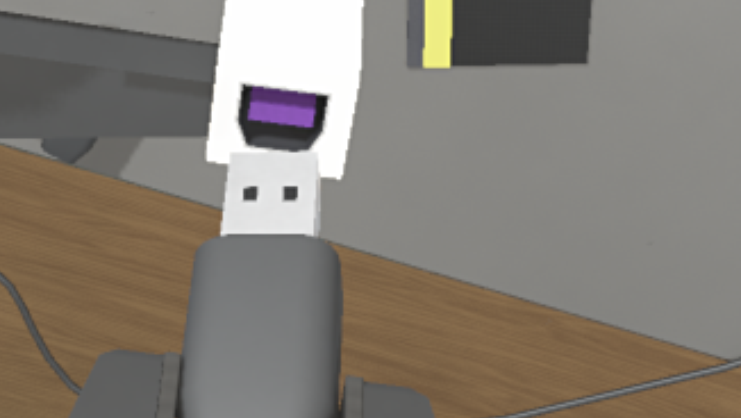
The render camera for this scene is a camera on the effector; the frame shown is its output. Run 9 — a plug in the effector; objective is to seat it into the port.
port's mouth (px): (280, 119)
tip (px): (277, 179)
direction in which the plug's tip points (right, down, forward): [0.13, -0.63, 0.77]
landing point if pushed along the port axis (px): (284, 96)
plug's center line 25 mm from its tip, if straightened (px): (258, 381)
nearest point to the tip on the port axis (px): (273, 203)
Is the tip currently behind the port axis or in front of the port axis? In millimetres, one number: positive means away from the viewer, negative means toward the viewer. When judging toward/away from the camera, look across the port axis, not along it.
-3.0
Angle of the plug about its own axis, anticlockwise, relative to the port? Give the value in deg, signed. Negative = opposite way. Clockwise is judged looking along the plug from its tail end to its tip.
11
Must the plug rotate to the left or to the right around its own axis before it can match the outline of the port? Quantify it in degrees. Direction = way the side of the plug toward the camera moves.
right, 11°
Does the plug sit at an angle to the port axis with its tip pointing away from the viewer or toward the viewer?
toward
